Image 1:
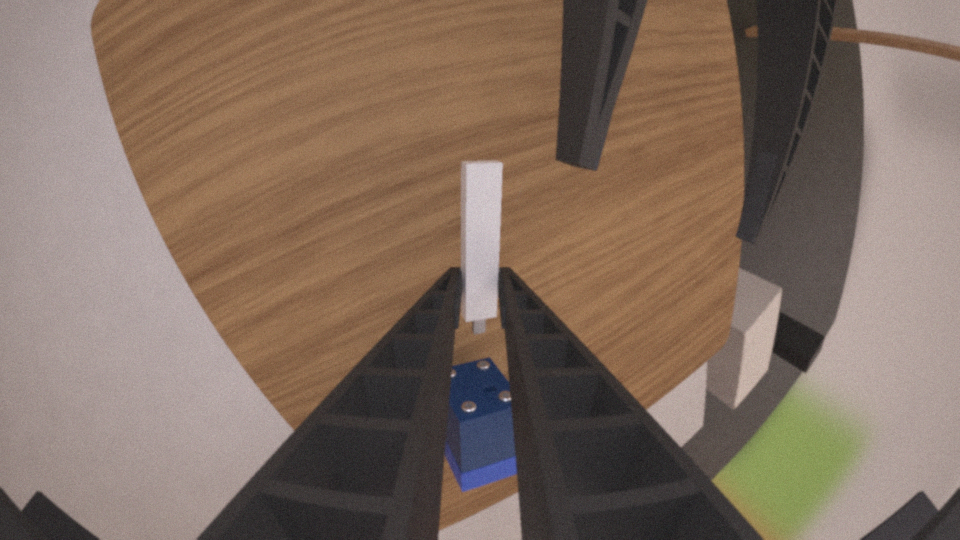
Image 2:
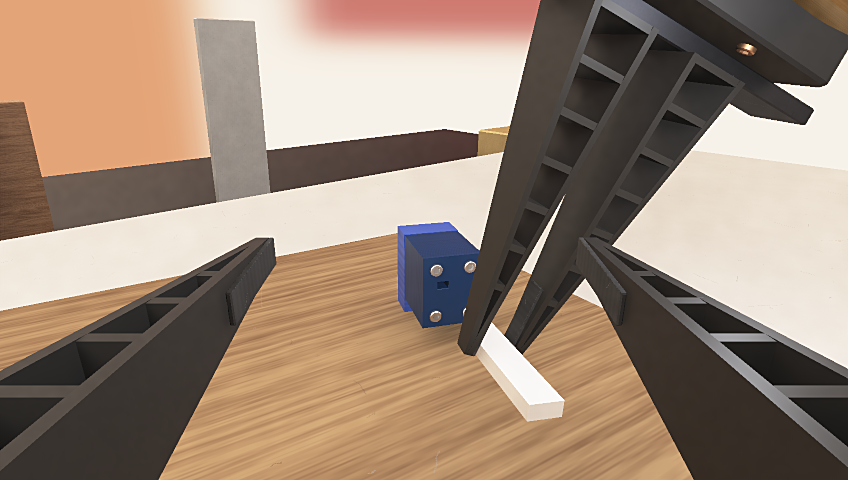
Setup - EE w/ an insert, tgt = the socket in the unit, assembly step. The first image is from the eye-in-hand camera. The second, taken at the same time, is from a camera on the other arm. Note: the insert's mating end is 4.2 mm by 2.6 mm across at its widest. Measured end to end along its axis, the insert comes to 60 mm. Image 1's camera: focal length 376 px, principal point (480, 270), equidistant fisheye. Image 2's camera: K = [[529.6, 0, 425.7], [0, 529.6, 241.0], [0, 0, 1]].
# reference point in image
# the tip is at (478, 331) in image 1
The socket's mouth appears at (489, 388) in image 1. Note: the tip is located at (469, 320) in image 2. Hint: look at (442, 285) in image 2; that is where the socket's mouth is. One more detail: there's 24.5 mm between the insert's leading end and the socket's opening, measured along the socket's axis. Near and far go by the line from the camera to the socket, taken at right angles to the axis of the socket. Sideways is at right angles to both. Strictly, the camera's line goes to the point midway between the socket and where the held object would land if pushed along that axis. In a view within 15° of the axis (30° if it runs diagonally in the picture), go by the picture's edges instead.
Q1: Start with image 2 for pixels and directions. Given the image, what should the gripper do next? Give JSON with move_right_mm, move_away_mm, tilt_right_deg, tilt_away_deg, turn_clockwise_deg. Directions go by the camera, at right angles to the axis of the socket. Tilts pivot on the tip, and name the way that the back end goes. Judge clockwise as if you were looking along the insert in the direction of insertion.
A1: {"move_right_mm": 0.4, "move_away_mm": -5.4, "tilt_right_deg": -1, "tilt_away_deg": 2, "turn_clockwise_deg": -4}

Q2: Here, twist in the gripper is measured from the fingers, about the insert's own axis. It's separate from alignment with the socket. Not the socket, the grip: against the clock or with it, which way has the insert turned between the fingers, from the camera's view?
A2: against

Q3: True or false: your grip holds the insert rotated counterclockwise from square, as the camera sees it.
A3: True
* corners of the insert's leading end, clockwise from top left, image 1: (471, 330), (482, 328), (485, 332), (474, 334)
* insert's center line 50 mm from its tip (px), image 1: (481, 194)
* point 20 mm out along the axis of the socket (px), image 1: (490, 346)
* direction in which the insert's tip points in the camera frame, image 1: [-0.02, 0.91, 0.42]
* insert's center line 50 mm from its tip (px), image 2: (529, 391)
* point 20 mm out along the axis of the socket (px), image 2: (458, 305)
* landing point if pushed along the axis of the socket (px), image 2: (448, 294)
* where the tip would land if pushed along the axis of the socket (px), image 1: (478, 383)

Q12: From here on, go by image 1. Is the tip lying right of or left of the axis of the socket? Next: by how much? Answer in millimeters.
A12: left, 4 mm

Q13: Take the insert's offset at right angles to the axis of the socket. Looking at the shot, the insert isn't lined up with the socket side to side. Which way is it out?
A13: Left
